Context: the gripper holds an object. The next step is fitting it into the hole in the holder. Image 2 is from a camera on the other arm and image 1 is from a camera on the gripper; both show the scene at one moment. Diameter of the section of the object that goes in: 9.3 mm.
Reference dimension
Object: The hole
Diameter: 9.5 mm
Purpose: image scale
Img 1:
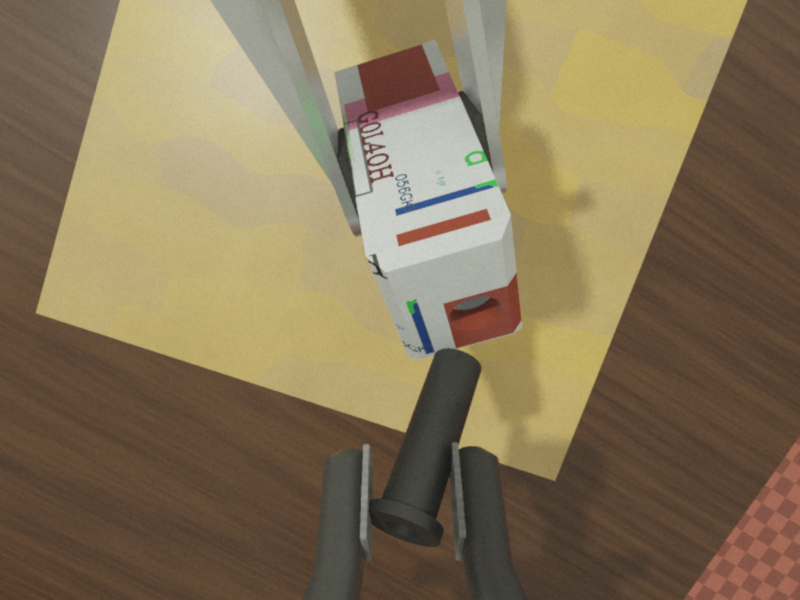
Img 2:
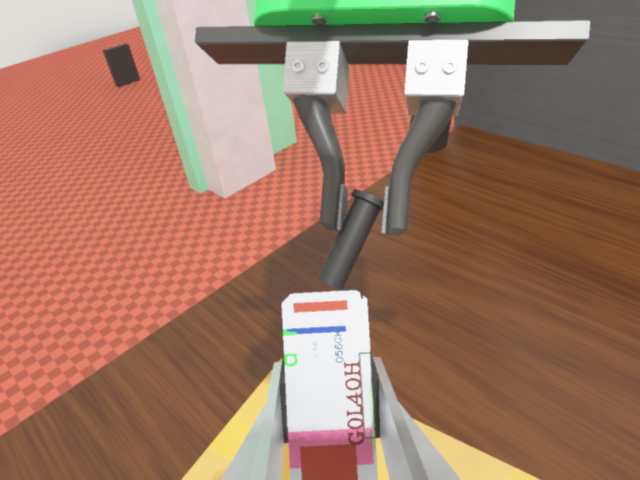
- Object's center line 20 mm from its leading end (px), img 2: [355, 229]
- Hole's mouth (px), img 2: [313, 292]
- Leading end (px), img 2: [329, 284]
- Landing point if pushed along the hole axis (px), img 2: [329, 291]
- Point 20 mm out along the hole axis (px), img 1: [508, 416]

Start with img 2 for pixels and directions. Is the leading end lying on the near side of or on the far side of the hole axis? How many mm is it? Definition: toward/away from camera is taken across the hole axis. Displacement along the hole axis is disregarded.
10 mm to the far side

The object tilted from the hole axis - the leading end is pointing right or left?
Left

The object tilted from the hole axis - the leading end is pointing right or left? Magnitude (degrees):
29 degrees left

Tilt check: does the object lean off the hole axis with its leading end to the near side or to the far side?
Far side

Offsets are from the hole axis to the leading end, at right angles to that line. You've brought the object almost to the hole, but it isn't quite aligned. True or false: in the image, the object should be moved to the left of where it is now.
True

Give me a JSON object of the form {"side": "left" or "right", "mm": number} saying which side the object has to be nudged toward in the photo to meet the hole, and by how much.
{"side": "left", "mm": 5}
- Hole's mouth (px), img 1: [475, 314]
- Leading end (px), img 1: [457, 363]
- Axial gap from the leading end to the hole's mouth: 2 mm
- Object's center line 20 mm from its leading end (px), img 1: [424, 460]
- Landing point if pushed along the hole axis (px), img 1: [454, 352]
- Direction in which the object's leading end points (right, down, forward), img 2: [-0.43, 0.90, -0.01]
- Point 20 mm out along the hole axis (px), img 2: [310, 227]
